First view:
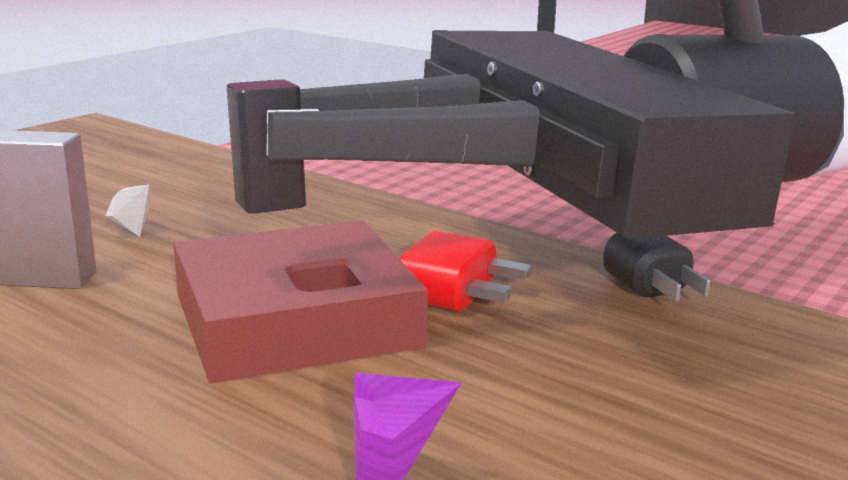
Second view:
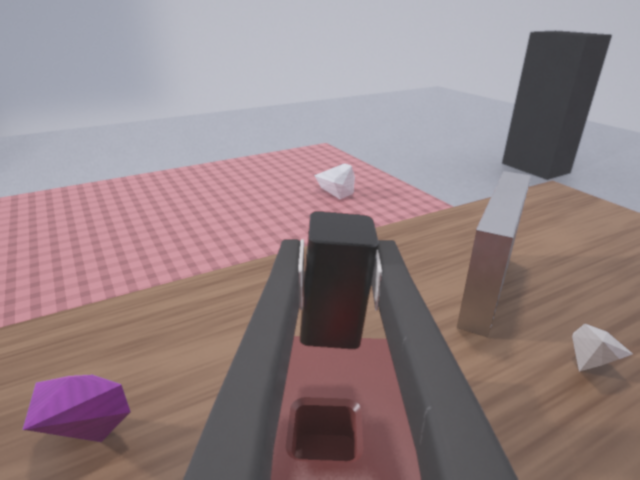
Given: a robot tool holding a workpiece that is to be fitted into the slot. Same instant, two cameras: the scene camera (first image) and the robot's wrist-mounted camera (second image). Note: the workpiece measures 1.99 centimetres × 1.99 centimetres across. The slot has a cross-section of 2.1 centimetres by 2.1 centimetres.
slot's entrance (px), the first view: [325, 274]
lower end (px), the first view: [270, 203]
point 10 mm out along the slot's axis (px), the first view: [325, 247]
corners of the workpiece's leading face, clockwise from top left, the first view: [235, 200], [290, 193], [306, 207], [248, 214]
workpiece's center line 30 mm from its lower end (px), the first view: [264, 111]
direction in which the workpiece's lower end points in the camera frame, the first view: [0.02, 0.95, 0.30]
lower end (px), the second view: [329, 328]
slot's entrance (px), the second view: [325, 427]
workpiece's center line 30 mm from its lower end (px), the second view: [339, 251]
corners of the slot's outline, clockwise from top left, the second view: [296, 400], [355, 403], [357, 458], [290, 455]
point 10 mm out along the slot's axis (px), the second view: [325, 406]
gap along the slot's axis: 27.3 mm
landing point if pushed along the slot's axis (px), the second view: [328, 386]
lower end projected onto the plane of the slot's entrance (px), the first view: [273, 280]
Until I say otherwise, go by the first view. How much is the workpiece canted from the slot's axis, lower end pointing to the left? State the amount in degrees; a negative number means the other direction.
-1
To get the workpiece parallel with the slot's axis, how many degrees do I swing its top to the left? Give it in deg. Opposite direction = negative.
-1
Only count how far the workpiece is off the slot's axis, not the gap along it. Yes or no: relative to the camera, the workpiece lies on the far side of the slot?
No
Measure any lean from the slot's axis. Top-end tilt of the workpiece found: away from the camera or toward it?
The top end is tilted 5° away from the camera.
